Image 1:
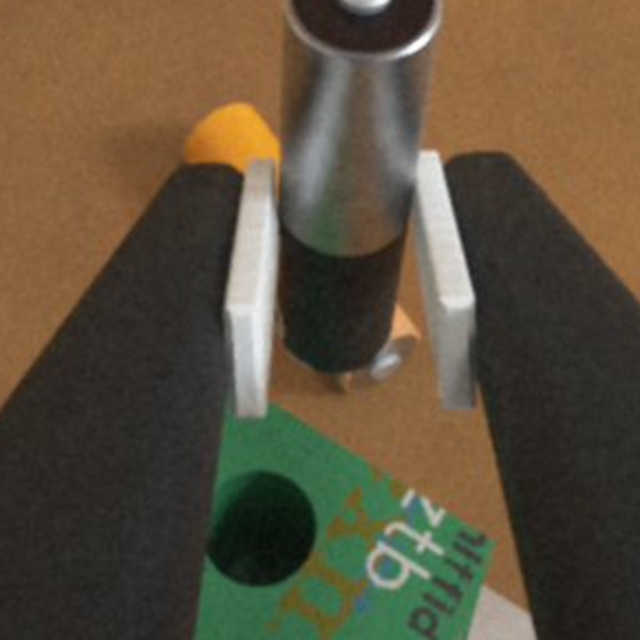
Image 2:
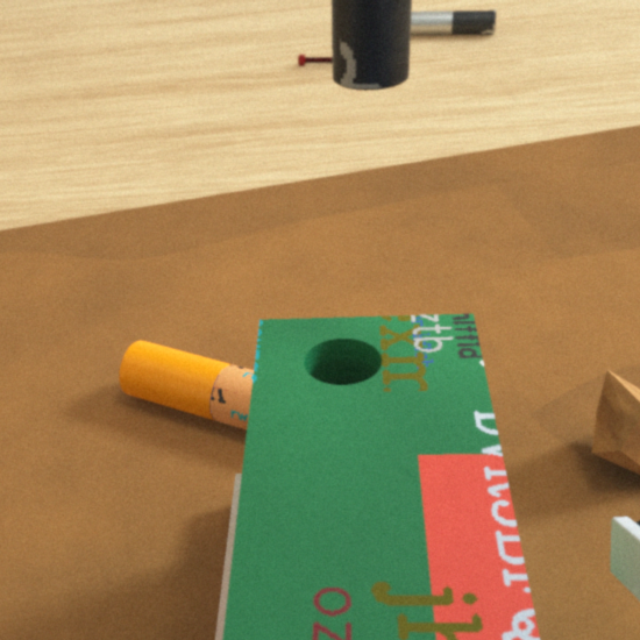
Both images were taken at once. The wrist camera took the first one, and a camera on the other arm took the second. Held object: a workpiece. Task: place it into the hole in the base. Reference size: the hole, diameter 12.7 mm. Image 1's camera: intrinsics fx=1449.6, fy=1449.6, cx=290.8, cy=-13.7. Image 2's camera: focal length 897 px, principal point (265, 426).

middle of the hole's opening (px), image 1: (259, 527)
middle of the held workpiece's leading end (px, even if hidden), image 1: (333, 321)
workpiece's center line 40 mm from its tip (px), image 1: (359, 34)
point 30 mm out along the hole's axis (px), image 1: (247, 419)
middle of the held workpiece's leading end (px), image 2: (370, 79)
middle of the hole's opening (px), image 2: (342, 361)
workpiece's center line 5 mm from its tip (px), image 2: (371, 41)
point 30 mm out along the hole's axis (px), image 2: (339, 189)
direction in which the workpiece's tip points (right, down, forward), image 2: [0.06, 0.79, 0.61]
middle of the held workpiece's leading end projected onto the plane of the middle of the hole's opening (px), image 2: (369, 332)
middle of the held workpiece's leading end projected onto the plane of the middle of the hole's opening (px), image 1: (331, 491)
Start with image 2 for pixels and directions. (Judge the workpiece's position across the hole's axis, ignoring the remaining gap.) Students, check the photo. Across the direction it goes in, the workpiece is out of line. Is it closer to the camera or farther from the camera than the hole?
Farther
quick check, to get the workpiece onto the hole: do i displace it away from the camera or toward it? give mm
toward the camera, 7.8 mm
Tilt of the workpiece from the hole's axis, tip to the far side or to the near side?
near side
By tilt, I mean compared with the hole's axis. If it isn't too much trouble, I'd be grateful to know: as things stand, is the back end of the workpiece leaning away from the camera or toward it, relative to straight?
Away
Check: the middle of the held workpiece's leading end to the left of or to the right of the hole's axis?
right
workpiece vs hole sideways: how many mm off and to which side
4.5 mm, right
